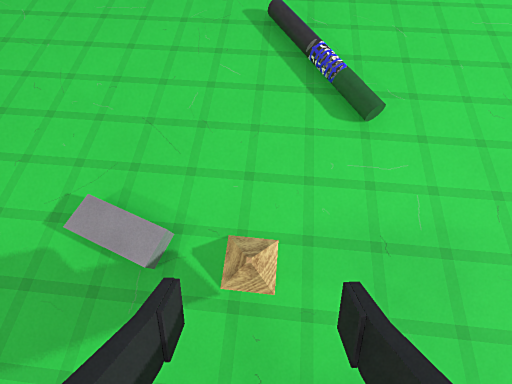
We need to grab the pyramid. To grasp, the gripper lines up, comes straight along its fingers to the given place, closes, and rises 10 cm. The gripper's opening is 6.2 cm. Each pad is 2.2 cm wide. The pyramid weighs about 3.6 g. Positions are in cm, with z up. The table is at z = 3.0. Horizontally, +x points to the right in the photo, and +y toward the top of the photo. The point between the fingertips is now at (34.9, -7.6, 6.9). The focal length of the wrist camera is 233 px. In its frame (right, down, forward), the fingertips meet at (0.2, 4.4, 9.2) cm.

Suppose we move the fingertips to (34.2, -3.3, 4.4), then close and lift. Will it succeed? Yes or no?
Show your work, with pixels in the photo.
Open fingertips: (193, 215) and (302, 217)
Their height above the table: 1.4 cm
Way in: clear.
Between the pads: nothing. They close 0.4 cm to the side of it.
Answer: No

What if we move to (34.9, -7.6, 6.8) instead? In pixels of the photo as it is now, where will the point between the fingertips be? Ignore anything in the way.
(260, 302)
